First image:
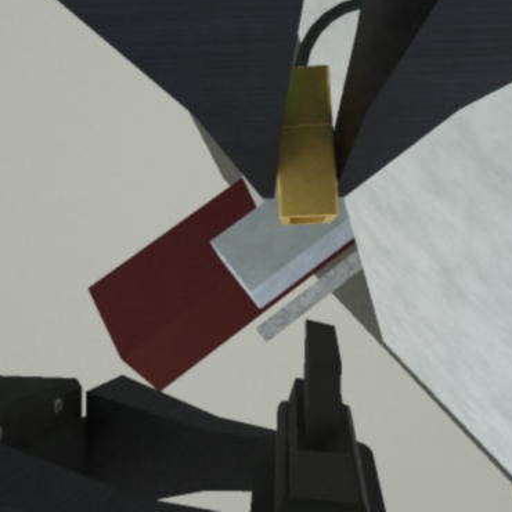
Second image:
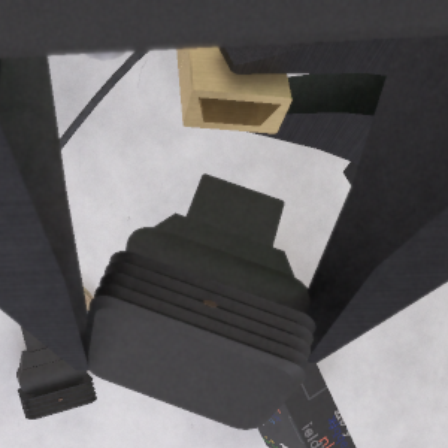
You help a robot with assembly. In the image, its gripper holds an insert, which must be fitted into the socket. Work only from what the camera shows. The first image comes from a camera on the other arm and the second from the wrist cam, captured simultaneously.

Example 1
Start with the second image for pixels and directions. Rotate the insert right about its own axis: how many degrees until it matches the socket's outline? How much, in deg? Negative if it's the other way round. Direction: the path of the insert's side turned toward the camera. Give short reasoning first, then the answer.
Across its tip, its midline runs from x=203, y=183 to x=276, y=209
Matched to the socket, that would run from x=203, y=183 to x=276, y=209
So it's rolled about 0°
Final answer: 0

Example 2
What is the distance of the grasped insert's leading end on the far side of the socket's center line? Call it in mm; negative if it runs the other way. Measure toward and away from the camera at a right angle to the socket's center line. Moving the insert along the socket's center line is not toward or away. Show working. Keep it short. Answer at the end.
The second image: tip at x=239, y=196, socket at x=236, y=112
The first image: tip at x=322, y=340, socket at x=307, y=220
Let g be the gap along the axis, d the offset away from the second image's camera, and s the offset to the right in the second image
s ≈ -2.3 mm
In the second image it looks 23.4 mm out along the axis: 0.69 g + 0.73 d + 0.01 s = 23.4
In the first image it looks 32.4 mm out along the axis: 1.0 g - 0.03 d - 0.07 s = 32.4
Solving: g = 32.3 mm, d = 1.6 mm
Final answer: +1.6

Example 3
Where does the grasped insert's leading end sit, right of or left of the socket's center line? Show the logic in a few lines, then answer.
Tip at x=239, y=196, socket at x=236, y=112
Gap along the axis ≈ 32.3 mm
Pushed straight in, it lands at x=229, y=118
Its miss has a component of 7.4 px left
Scale that way ≈ 3.19 px/mm
Offset = 7.4 / 3.19 = 2.3 mm
Final answer: left

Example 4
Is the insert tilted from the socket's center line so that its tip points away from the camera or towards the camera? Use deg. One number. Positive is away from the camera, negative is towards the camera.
+12

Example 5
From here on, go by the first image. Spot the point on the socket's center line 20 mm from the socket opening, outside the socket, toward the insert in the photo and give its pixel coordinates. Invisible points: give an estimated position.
x=311, y=294

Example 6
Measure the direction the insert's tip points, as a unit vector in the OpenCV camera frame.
[-0.01, -0.98, -0.21]

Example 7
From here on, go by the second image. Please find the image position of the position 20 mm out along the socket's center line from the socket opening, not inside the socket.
x=242, y=160

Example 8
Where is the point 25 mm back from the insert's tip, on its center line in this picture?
x=220, y=256

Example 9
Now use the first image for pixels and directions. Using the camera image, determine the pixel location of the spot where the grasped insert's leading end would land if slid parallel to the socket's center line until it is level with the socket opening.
x=315, y=220
